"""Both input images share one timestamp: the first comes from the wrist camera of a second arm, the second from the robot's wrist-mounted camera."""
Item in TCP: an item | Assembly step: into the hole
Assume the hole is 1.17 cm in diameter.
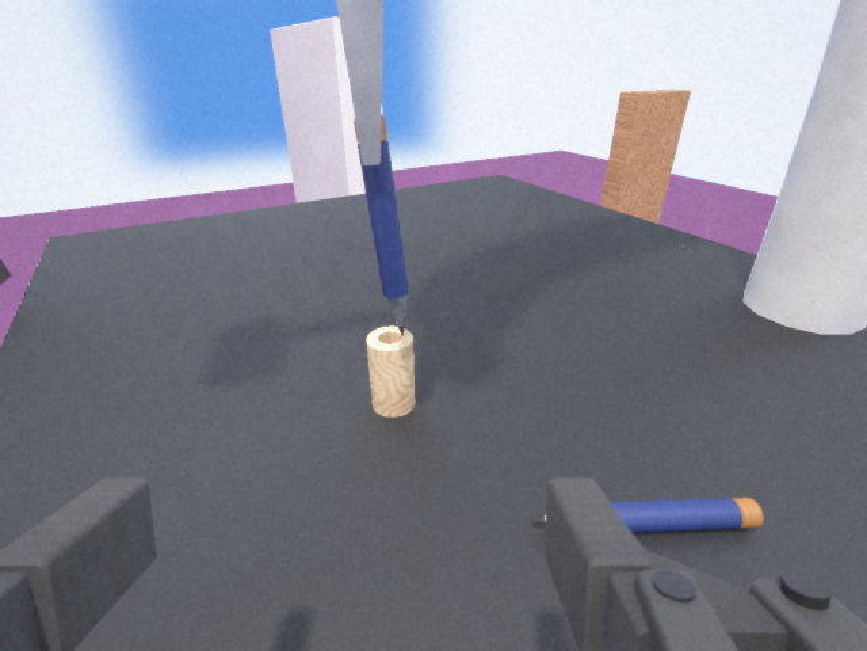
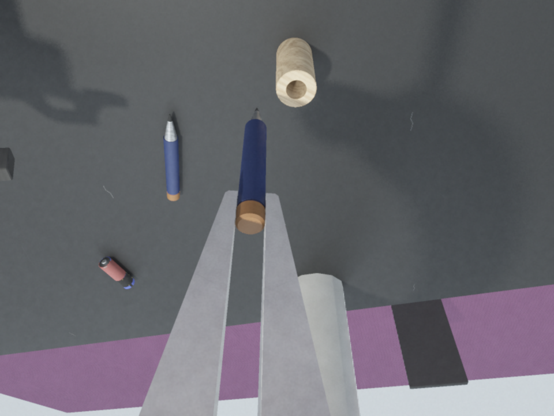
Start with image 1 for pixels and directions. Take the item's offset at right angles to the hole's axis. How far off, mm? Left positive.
-5.9 mm
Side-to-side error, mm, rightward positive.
5.9 mm
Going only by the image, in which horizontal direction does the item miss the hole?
Rightward
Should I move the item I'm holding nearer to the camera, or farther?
I should move it farther.
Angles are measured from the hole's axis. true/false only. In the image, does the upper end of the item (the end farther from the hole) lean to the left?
true
